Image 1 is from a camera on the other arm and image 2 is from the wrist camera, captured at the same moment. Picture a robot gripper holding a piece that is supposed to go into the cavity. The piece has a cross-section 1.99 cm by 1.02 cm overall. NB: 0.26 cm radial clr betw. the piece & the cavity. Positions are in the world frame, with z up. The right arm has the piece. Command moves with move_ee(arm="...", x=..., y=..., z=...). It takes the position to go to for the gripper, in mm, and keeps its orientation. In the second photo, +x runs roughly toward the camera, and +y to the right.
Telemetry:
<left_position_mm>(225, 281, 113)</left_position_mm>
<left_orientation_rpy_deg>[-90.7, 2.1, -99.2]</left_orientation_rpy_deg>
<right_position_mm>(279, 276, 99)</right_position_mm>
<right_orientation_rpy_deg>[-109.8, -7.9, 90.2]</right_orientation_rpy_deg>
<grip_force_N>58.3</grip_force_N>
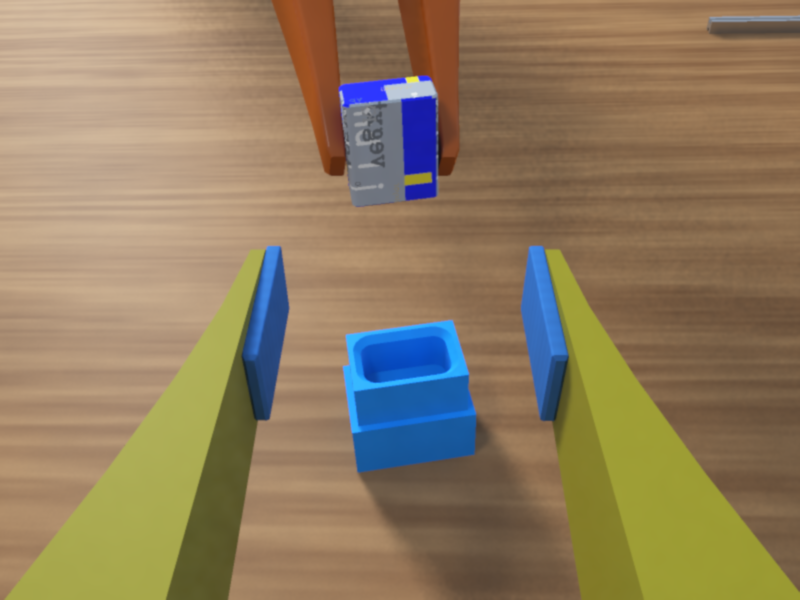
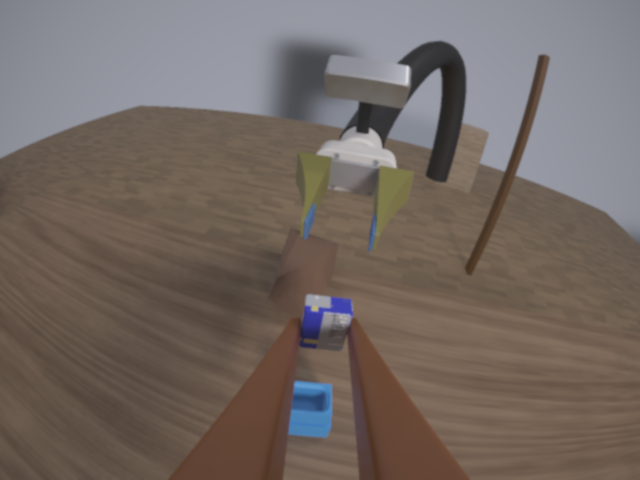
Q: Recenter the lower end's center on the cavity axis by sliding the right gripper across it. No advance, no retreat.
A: move_ee(arm="right", x=280, y=275, z=99)
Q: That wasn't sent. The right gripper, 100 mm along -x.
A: move_ee(arm="right", x=179, y=276, z=99)
